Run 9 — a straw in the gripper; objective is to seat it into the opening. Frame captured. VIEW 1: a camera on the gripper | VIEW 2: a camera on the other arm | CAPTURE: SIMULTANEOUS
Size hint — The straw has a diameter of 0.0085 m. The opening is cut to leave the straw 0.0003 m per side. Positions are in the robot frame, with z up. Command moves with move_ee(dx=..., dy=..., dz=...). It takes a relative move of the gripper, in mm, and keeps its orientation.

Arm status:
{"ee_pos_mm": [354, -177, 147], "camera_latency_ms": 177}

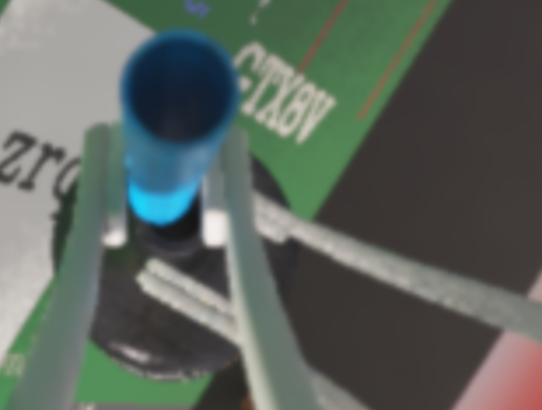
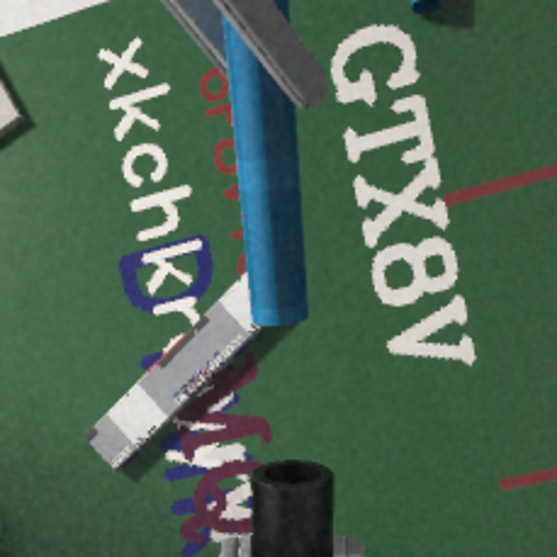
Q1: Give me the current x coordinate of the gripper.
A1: 354 mm
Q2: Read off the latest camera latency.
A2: 177 ms
